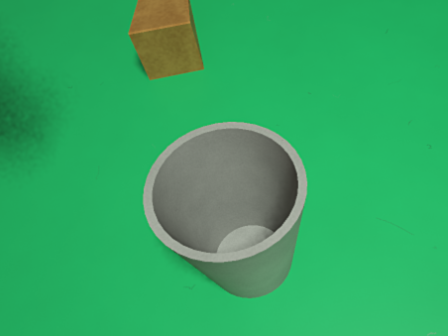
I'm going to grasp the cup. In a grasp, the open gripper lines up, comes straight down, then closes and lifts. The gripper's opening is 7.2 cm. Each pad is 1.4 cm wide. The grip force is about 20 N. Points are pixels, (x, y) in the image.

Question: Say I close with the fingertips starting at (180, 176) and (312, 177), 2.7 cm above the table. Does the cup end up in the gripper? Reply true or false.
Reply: false
